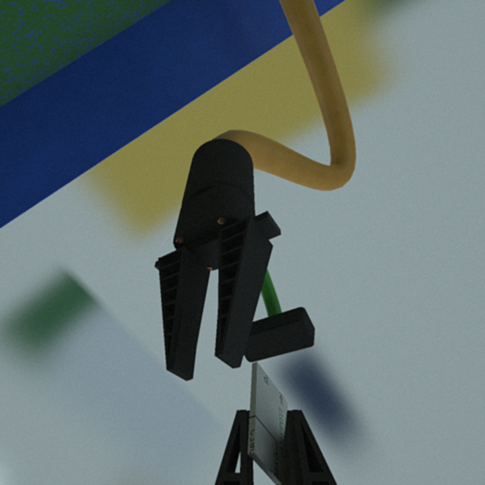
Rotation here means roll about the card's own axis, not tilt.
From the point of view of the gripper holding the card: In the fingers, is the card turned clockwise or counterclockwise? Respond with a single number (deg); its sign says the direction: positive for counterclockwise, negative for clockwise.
31

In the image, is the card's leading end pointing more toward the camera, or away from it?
away
